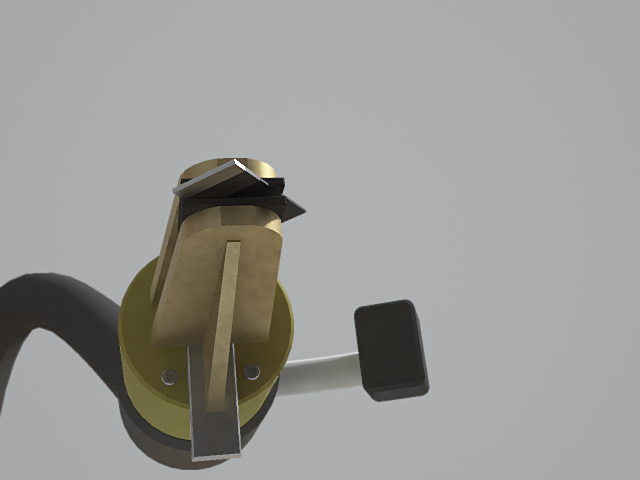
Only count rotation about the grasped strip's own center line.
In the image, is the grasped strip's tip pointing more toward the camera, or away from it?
toward
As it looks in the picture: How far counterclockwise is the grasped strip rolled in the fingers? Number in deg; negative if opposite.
7.3
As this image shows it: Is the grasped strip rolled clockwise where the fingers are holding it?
no
